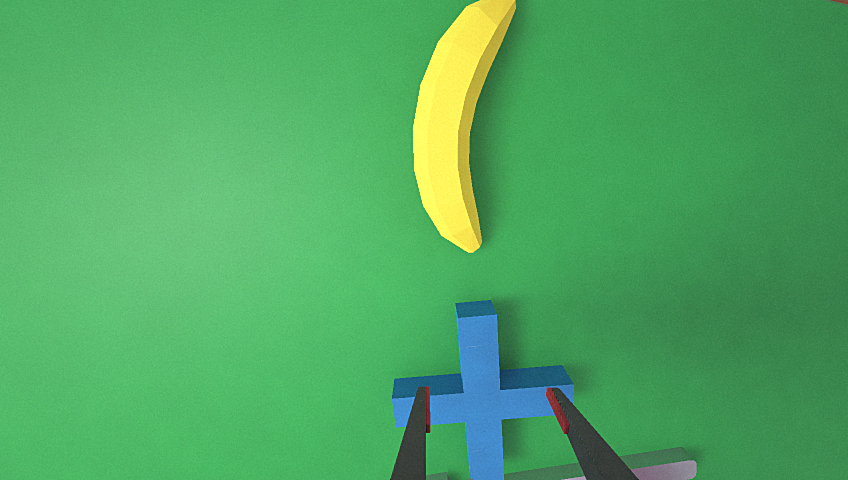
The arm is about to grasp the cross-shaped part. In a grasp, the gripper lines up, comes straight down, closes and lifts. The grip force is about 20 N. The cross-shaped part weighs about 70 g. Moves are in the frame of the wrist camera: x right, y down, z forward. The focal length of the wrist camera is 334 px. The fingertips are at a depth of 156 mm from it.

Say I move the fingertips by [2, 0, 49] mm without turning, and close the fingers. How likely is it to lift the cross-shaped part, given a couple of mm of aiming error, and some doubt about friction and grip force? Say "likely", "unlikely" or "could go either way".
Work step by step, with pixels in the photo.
Open fingertips: [431, 354] and [519, 354]
Their height above the table: 4 mm
Way in: clear.
The fingers overlap it by 13 mm from their tips.
Width at the pads: 21 mm
Once gripped, the pads press on it about 5° from head-on.
Weight: about 70 g
Center of mass: [480, 395], 27 mm horizontally from the middle of where it's gripped
The pads can hold that.
Answer: likely

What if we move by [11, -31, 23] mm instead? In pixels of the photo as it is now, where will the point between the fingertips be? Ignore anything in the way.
[500, 313]
